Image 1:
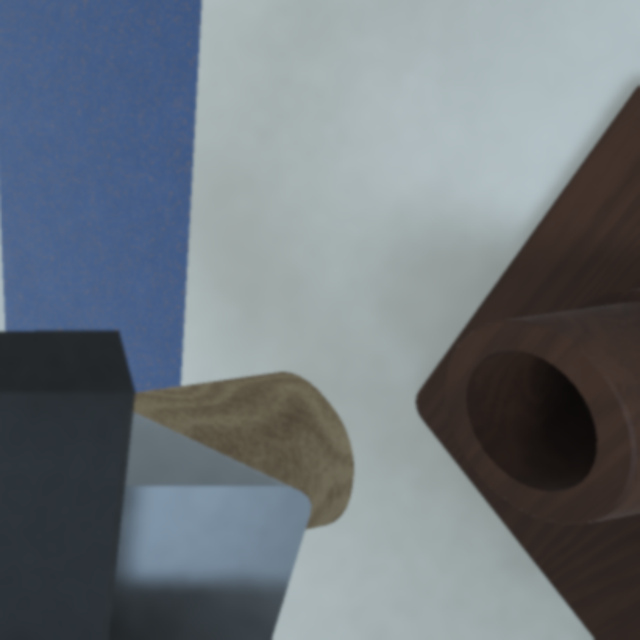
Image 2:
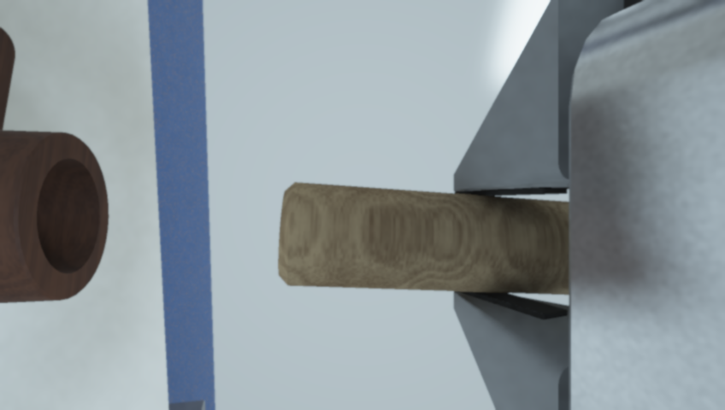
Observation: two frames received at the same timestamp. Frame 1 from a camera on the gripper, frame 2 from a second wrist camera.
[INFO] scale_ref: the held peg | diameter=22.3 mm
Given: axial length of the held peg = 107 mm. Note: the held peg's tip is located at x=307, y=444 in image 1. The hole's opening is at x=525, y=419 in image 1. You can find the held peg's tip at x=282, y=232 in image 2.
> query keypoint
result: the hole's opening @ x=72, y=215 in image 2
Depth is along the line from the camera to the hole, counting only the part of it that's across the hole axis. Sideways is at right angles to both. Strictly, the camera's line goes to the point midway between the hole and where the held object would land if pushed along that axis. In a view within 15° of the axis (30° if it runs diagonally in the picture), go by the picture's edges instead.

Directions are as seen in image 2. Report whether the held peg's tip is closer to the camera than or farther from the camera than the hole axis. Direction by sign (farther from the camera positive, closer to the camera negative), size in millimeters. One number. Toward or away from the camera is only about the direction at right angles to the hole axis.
-1.2
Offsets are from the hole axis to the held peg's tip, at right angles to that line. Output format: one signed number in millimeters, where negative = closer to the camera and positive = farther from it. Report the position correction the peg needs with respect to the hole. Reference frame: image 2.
1.2
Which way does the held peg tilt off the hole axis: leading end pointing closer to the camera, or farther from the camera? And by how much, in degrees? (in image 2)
Farther, 4 degrees
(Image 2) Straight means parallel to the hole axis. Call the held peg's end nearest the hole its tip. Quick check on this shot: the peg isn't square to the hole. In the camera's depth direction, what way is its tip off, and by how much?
Away from the camera, 4°
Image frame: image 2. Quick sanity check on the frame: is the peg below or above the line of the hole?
Below
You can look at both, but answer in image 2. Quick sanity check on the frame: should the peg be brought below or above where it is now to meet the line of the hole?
Above
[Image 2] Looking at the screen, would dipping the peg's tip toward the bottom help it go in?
Yes
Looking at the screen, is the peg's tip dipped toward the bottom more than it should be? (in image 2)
No
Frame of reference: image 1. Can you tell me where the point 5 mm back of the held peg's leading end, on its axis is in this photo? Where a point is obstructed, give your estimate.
x=278, y=450
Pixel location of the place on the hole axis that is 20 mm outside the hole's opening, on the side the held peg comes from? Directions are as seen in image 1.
x=415, y=437
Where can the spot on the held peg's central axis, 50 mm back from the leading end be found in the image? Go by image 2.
x=499, y=244
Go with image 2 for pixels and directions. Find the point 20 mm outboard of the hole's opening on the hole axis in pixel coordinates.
x=182, y=215
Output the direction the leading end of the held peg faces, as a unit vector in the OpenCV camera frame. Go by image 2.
[-0.99, -0.06, -0.14]
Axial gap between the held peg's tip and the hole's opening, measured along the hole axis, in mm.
40.4 mm
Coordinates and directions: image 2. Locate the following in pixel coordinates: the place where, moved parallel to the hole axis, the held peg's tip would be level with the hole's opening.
x=69, y=236
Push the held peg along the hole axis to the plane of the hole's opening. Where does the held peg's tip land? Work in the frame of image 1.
x=542, y=406
